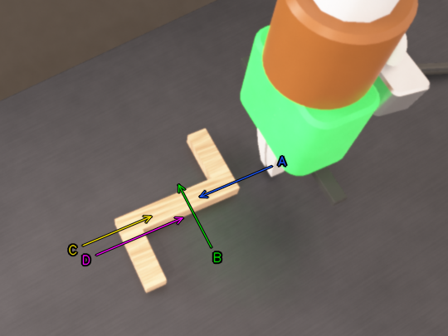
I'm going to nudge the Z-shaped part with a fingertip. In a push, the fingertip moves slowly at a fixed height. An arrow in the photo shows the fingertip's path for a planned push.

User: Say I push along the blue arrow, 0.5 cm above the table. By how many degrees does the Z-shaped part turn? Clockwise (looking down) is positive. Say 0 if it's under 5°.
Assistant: 0
